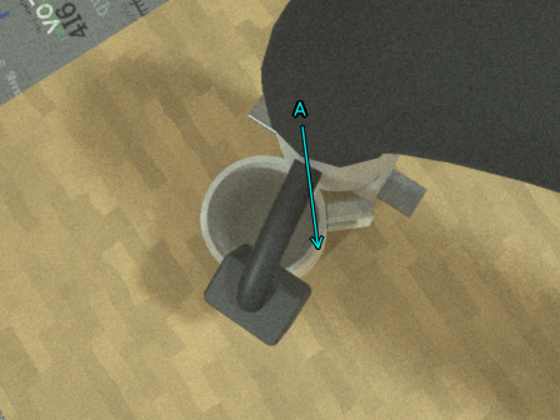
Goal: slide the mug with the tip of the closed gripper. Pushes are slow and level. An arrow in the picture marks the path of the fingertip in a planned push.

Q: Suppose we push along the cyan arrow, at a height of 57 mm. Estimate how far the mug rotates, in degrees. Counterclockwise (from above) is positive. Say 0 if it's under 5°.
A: -41

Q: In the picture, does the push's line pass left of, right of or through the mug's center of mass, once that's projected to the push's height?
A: Right of it

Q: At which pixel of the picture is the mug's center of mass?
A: (280, 225)

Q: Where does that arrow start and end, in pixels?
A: From (302, 126) to (318, 247)
